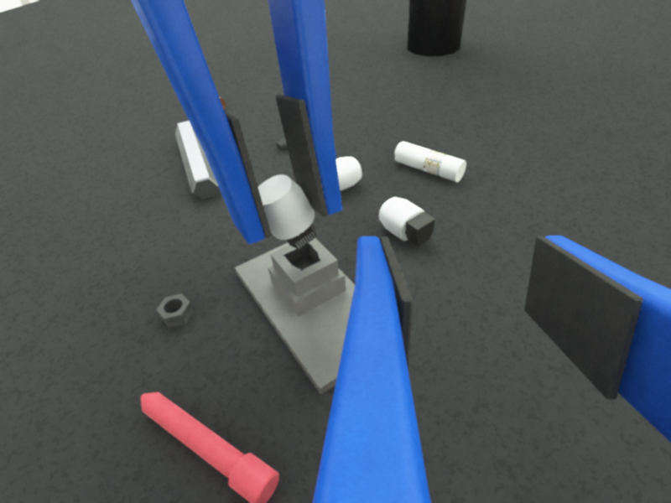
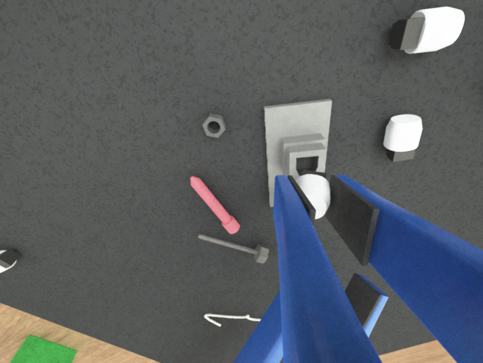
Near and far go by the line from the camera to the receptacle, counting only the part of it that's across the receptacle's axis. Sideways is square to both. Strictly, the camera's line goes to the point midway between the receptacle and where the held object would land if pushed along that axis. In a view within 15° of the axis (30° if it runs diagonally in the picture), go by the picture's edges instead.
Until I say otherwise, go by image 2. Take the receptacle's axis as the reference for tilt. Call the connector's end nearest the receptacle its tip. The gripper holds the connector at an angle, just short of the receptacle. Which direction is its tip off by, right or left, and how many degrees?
Right, 14 degrees

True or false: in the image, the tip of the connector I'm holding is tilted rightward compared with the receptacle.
True

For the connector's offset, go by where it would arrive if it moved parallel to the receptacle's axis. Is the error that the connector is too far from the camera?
Yes

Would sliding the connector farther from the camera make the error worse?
Yes

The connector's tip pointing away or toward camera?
away

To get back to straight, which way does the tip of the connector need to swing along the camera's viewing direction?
Toward the camera

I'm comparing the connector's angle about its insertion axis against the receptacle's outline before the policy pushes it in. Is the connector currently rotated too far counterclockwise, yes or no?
No.

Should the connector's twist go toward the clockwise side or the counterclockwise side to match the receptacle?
counterclockwise
